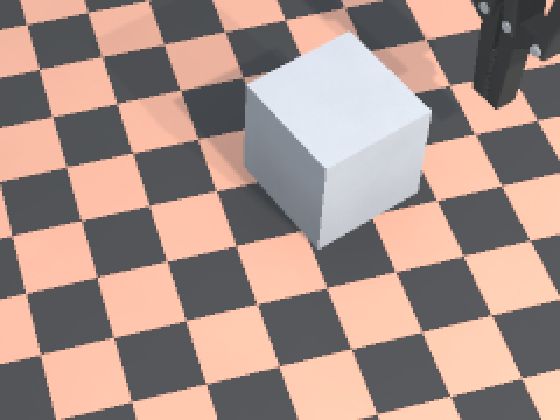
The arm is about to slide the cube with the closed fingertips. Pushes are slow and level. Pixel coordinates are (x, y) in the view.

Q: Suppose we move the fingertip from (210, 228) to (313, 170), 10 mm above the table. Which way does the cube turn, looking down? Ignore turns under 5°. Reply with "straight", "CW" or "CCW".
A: straight
